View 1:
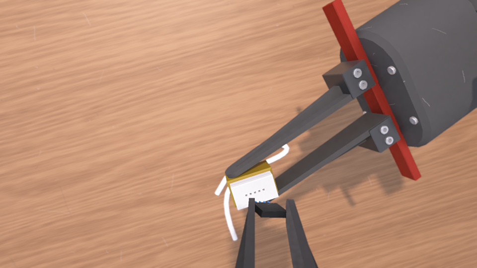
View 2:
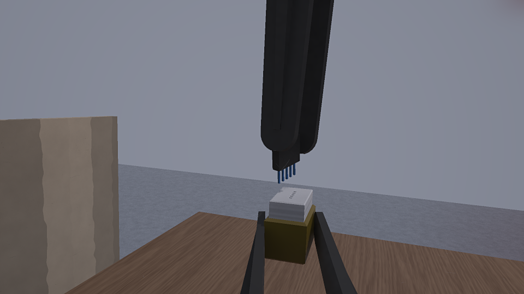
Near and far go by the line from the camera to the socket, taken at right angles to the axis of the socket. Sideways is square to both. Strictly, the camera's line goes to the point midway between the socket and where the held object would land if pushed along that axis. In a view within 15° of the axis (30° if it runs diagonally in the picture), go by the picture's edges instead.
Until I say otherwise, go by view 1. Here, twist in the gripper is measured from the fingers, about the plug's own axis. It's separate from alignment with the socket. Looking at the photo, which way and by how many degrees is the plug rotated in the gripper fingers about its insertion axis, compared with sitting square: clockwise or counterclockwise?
clockwise, 8°
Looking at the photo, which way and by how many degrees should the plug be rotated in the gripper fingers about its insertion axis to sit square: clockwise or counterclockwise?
counterclockwise, 8°
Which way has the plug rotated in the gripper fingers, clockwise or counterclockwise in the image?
Clockwise
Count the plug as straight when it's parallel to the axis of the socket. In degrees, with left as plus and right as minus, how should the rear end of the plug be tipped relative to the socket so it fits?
+13°
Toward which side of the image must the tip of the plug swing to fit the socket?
Right
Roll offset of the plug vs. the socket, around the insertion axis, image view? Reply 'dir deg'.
cw 27
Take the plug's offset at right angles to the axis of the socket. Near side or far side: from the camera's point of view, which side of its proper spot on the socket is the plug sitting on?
Far side
